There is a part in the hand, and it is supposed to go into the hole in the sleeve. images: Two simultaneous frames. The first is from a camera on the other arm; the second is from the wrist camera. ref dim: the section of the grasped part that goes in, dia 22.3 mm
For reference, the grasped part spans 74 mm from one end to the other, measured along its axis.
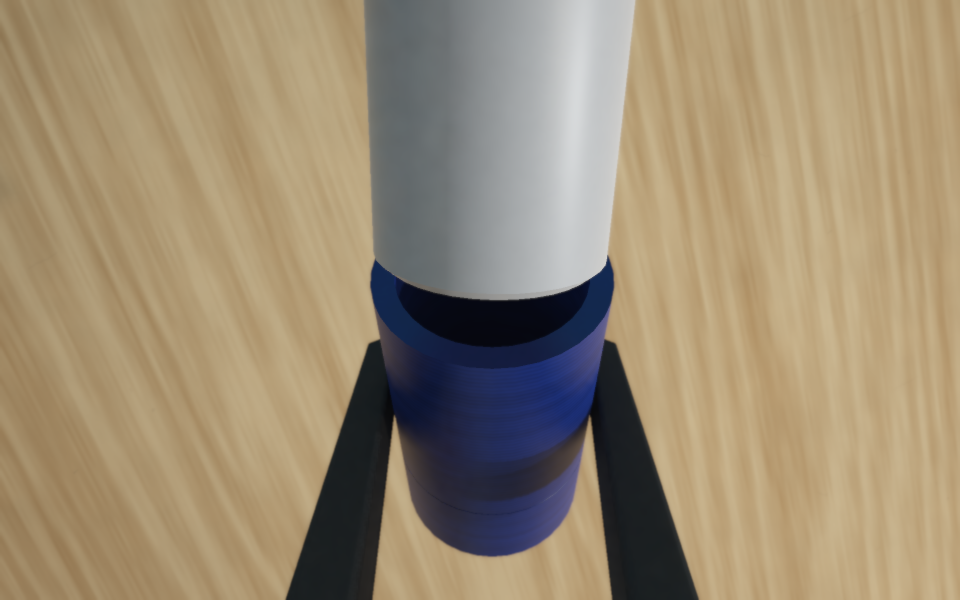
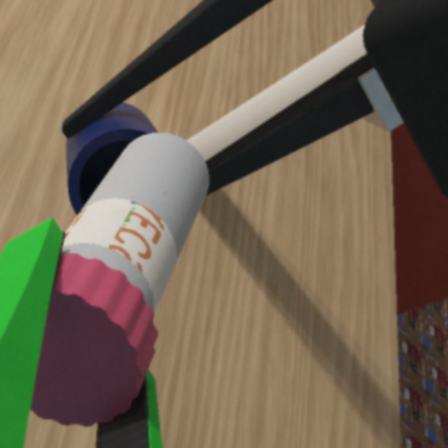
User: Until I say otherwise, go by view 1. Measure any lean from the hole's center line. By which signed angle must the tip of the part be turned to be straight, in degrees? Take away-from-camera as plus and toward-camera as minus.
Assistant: +23°
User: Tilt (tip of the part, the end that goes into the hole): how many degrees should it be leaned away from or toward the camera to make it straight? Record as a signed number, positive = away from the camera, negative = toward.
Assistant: 23°
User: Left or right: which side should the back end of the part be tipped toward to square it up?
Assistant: Left
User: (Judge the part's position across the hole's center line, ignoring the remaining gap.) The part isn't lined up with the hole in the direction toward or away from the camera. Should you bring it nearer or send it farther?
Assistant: Farther
